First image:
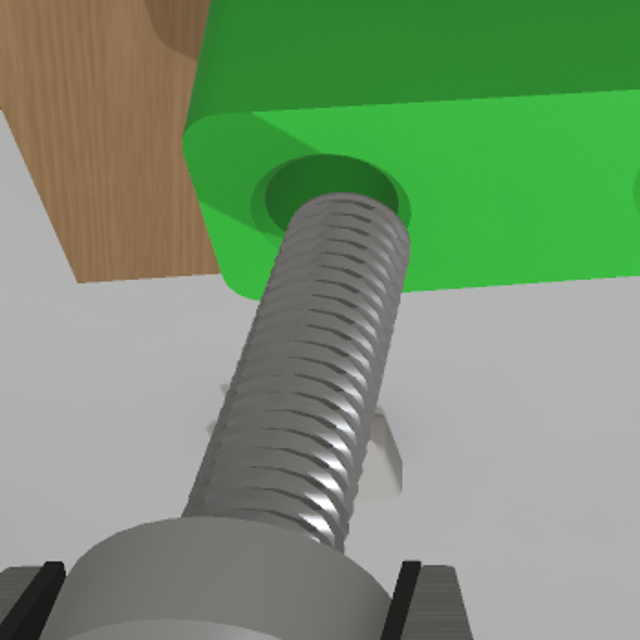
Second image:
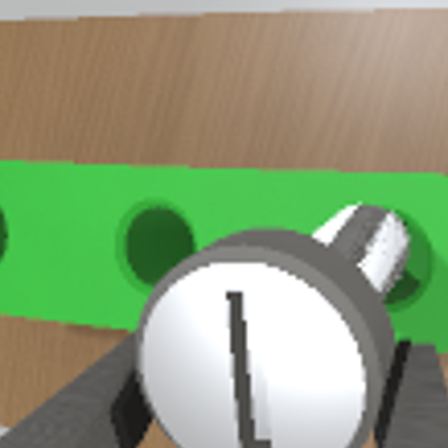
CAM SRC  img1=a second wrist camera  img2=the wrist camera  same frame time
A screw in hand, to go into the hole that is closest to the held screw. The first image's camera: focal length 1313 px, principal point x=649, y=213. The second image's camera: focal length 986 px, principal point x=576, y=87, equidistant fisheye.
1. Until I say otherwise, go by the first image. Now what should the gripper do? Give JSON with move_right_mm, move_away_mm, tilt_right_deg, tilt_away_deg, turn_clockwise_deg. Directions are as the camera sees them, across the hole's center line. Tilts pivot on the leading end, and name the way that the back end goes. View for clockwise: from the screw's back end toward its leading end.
{"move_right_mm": -3.1, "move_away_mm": -3.0, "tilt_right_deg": 8, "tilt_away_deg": 8, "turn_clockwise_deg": 0}
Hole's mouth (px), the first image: x=331, y=211
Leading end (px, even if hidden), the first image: x=350, y=240
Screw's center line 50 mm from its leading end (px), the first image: x=280, y=477
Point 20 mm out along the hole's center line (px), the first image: x=323, y=308
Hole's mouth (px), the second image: x=382, y=260
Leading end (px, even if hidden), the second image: x=368, y=245
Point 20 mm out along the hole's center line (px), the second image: x=355, y=266
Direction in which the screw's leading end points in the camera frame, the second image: [-0.01, -0.06, 1.00]
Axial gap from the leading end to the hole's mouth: 3.1 mm
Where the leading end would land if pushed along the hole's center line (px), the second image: x=372, y=244
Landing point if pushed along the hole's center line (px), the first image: x=351, y=226
